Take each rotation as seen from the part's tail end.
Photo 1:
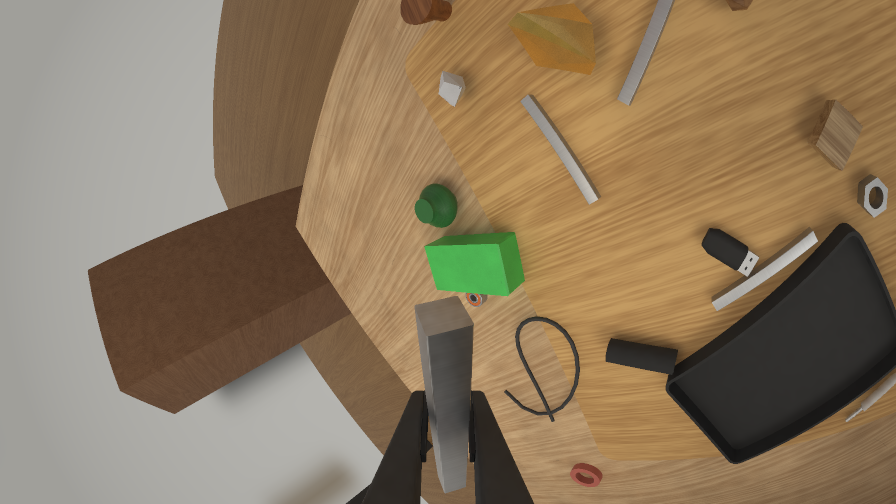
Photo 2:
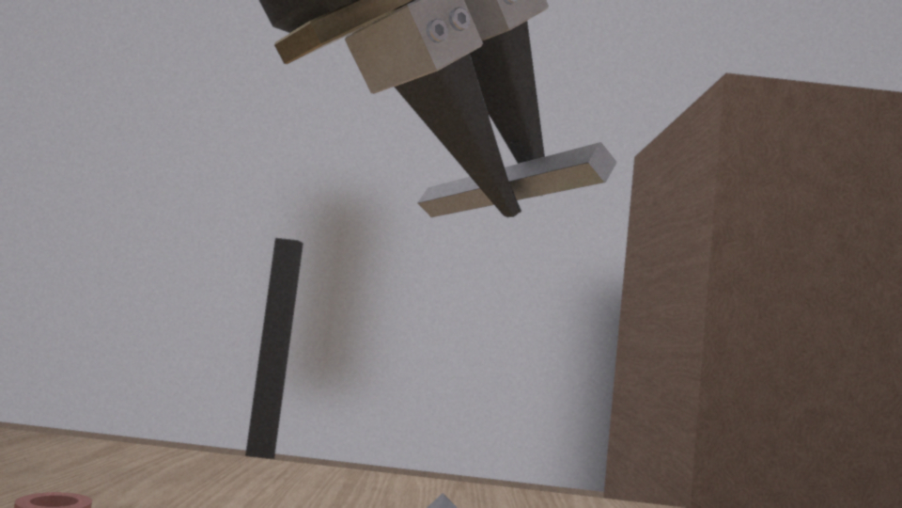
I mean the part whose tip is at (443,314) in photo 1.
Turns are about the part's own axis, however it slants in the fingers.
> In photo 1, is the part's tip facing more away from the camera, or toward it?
Toward
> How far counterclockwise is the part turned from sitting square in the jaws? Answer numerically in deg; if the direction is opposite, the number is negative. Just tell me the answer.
-18.5
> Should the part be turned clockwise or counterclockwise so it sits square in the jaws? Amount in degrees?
Counterclockwise, 18.5°
